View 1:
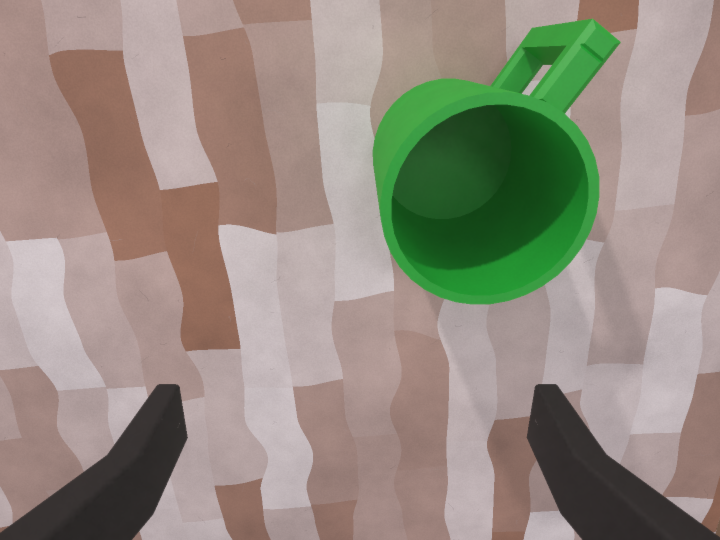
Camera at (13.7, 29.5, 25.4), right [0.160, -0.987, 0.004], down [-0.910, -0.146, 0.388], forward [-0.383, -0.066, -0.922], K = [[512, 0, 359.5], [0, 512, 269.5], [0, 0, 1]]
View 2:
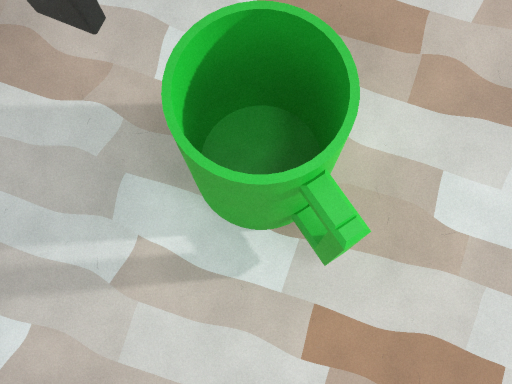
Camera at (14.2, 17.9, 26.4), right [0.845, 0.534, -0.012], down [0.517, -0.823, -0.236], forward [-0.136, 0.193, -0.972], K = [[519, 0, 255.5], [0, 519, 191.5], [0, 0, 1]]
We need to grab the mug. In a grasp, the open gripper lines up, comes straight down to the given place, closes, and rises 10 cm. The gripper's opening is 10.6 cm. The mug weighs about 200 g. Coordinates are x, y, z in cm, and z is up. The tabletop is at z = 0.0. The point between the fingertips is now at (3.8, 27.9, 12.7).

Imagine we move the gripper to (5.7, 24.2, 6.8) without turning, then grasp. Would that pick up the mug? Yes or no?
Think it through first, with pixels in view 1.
Open fingertips: (324, 291) and (588, 291)
Their height above the table: 6.8 cm
Way in: clear.
The fingers overlap it by 2.6 cm from their tips.
They only catch its edge, so the first finger pushes it aside.
Answer: No

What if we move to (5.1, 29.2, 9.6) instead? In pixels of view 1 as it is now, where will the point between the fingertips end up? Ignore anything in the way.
(326, 318)

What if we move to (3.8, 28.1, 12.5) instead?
(350, 407)

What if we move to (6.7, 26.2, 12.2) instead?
(428, 328)

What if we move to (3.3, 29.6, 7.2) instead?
(312, 328)
